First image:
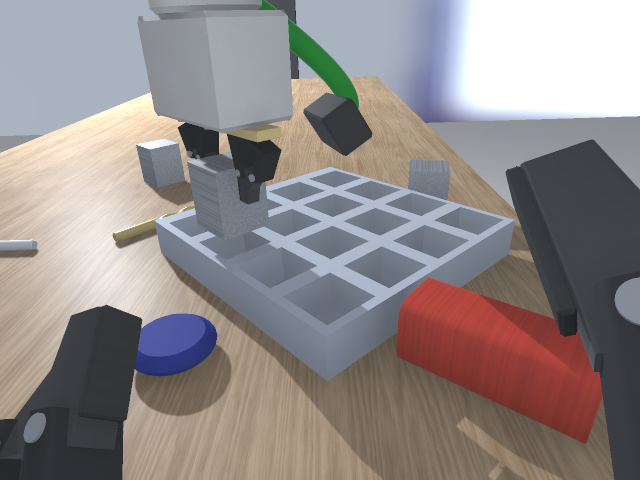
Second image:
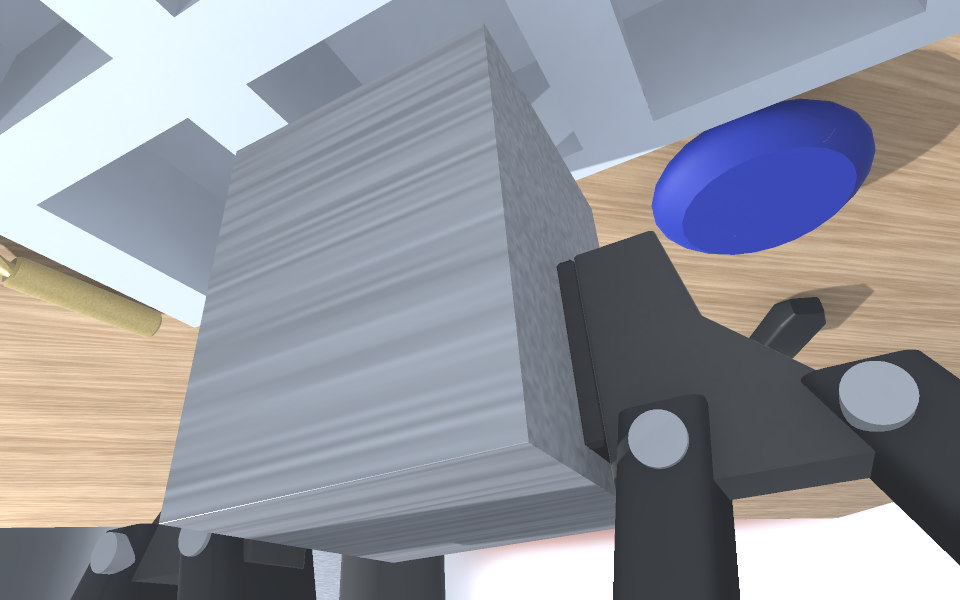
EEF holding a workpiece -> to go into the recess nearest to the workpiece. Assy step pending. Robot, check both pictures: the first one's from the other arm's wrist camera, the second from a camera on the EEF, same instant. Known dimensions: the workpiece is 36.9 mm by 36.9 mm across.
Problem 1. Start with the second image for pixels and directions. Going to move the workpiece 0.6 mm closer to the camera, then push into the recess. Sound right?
No. That move goes the wrong way. Move the workpiece 0.6 mm farther from the camera. Then push it straight in.

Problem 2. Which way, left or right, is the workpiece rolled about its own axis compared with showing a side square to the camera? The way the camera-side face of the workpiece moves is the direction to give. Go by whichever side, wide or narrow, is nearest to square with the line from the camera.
left
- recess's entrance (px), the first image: [234, 241]
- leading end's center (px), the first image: [233, 224]
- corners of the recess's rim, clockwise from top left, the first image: [198, 242], [242, 226], [271, 241], [226, 259]
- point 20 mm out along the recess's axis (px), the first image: [231, 216]
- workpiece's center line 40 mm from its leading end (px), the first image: [226, 171]
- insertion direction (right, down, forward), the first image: [0.03, 0.89, 0.45]
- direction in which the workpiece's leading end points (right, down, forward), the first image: [0.03, 0.89, 0.45]
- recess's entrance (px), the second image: [428, 119]
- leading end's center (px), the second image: [429, 182]
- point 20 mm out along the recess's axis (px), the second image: [430, 218]
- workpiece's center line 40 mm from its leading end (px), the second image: [436, 455]
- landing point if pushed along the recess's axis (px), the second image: [427, 116]
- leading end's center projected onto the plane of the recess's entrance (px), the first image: [235, 241]

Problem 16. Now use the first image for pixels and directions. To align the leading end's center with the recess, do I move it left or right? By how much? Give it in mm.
left, 0.6 mm
